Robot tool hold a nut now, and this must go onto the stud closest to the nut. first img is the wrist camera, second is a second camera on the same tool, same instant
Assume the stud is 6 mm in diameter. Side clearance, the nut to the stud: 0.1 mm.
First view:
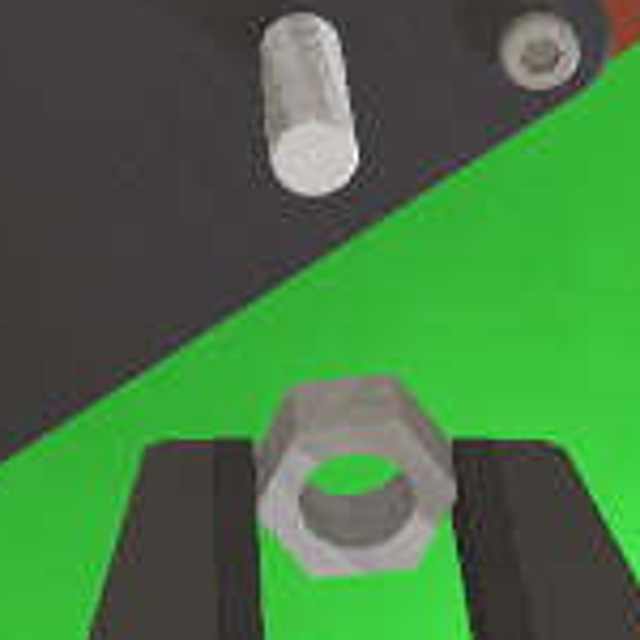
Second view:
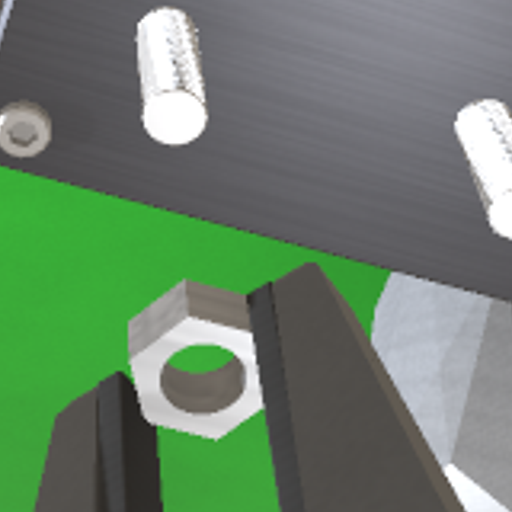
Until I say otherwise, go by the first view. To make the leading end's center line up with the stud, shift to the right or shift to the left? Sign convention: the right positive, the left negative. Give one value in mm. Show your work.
Leading end at (349, 448), stud at (313, 159)
Gap along the axis ≈ 34.6 mm
Pushed straight on, it lands at (313, 160)
Its miss has a component of 0.2 px to the left
Scale that way ≈ 14.85 px/mm
Offset = 0.2 / 14.85 = 0.0 mm
Answer: 0.0
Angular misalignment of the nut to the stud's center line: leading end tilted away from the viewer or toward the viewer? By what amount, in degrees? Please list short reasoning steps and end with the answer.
Leading end at (349, 448)
10 mm back along its center line: (364, 556)
If it were straight, that would be at (363, 557)
The difference has a component of 0.1 px toward the viewer
At about 15.62 px/mm, that's 0.1 / 15.62 = 0.0 mm
Its back end leans asin(0.0 / 10) = 0° that way
Answer: 0°
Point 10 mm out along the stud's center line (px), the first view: (322, 231)
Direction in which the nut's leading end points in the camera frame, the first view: [-0.03, -0.49, 0.87]
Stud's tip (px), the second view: (175, 118)
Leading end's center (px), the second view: (198, 338)
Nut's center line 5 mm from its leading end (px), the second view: (203, 378)
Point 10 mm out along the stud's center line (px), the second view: (181, 173)
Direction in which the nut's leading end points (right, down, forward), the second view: [-0.01, -0.51, 0.86]
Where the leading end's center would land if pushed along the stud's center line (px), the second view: (175, 117)
